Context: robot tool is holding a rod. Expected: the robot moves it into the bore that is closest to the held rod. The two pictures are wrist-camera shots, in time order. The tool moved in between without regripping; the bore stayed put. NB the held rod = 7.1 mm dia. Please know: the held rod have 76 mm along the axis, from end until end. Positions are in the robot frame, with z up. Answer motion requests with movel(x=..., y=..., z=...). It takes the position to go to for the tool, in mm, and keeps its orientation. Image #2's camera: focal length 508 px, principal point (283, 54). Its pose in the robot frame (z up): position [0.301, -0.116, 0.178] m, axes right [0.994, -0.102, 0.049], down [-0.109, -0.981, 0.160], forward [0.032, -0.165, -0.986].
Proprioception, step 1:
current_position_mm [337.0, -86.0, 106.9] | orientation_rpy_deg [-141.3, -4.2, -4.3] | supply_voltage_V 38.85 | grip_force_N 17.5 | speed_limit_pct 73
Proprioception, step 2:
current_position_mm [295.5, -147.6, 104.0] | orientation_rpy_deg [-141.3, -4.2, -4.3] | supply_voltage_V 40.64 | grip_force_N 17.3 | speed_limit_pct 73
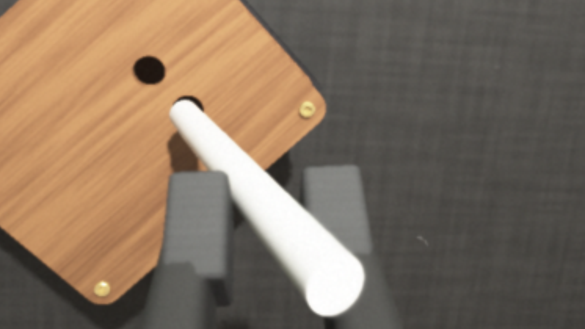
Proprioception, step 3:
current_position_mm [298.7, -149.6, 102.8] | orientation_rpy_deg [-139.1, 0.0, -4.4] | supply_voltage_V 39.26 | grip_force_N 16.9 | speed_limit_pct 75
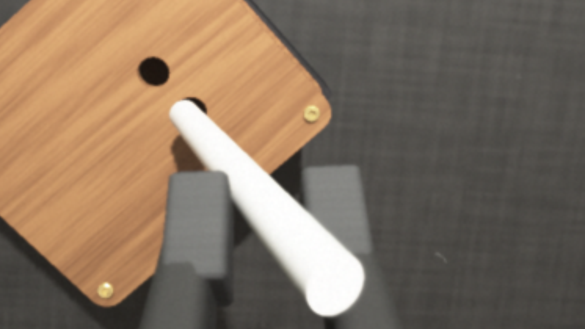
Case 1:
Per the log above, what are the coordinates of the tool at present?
[298.7, -149.6, 102.8]
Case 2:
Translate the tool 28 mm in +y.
movel(x=298.7, y=-121.6, z=102.8)
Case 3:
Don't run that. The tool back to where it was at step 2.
movel(x=295.5, y=-147.6, z=104.0)
